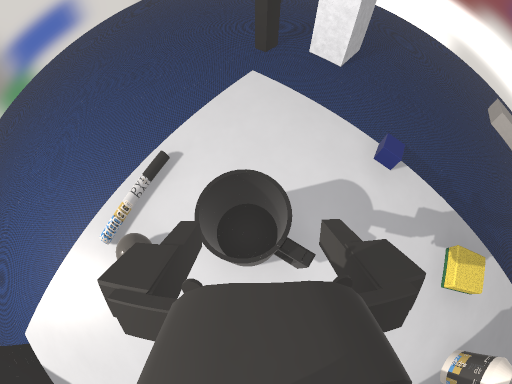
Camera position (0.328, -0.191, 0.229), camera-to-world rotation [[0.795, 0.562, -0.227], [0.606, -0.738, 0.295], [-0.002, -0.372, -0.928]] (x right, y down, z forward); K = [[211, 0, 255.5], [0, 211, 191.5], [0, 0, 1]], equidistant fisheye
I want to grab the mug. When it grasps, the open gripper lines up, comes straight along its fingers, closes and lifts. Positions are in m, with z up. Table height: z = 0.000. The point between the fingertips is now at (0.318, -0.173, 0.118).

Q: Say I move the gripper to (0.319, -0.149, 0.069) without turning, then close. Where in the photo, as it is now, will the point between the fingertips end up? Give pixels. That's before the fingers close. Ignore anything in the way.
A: (278, 222)

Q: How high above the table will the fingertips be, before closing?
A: 0.069 m

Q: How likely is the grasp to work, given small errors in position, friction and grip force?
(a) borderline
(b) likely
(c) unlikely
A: b
